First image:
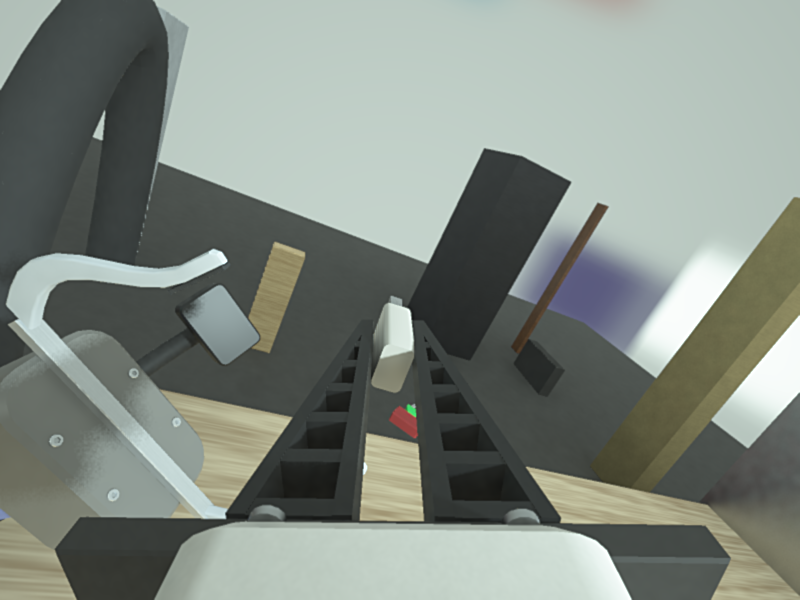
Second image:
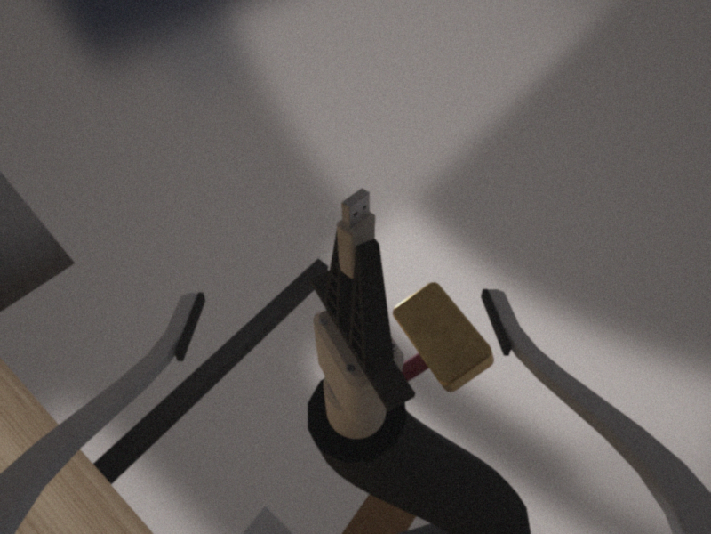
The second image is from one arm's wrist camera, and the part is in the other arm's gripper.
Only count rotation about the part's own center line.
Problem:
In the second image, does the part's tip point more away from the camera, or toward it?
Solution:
toward

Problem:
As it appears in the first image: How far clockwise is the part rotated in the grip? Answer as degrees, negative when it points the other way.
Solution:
18

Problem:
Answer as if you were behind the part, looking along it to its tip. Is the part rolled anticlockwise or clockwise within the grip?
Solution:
clockwise

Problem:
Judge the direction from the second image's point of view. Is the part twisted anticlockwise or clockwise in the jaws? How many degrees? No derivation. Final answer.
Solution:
18° anticlockwise
